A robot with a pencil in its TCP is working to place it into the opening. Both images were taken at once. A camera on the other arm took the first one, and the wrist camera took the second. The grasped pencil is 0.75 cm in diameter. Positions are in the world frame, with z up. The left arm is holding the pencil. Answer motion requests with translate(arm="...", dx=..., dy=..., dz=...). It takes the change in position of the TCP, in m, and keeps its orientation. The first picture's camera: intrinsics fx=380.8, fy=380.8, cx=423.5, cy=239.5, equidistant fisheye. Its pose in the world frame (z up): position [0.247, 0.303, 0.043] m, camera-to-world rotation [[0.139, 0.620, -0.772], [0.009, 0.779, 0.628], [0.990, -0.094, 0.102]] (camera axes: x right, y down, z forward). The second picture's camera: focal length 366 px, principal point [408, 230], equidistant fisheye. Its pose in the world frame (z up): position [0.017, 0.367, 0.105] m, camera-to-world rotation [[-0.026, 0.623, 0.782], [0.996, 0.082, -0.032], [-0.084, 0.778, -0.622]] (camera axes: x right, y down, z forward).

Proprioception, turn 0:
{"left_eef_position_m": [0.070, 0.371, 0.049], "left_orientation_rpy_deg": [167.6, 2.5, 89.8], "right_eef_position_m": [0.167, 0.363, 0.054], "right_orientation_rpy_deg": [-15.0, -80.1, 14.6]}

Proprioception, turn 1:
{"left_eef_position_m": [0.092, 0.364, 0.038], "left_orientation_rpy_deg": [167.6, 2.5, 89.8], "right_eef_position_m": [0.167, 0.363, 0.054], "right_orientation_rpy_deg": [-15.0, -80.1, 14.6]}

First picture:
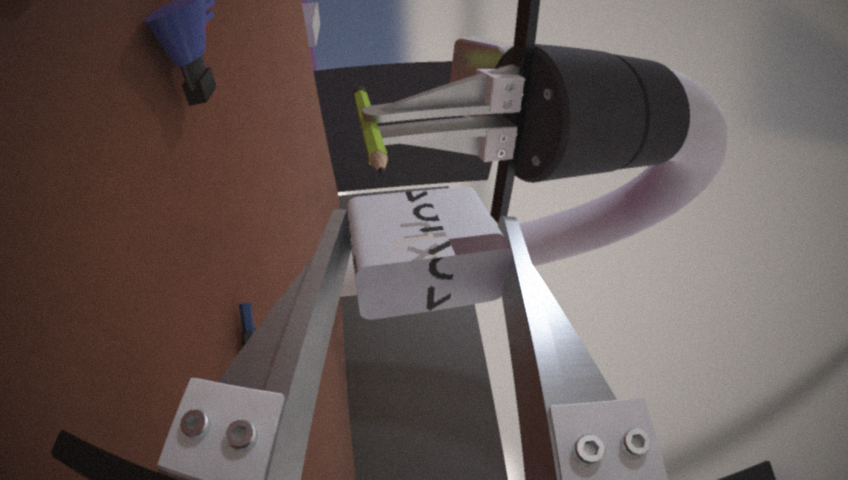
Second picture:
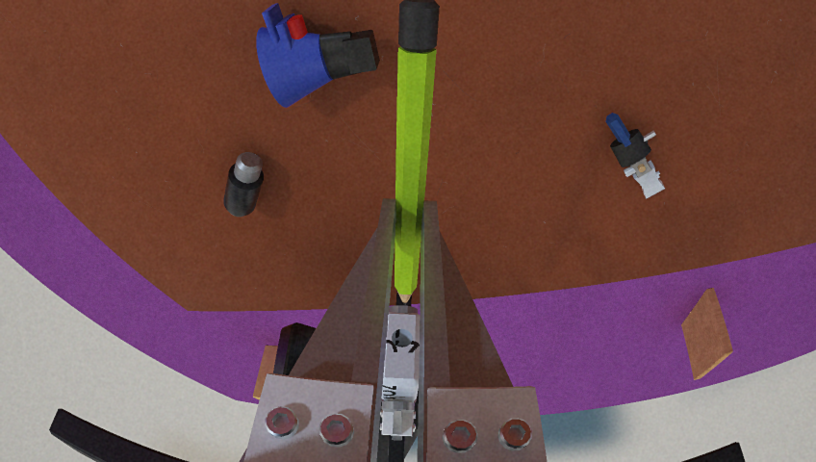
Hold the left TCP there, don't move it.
translate(arm="left", dx=0.000, dy=0.000, dz=0.000)

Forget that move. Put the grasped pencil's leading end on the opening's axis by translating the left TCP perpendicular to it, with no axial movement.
translate(arm="left", dx=0.000, dy=0.000, dz=0.001)
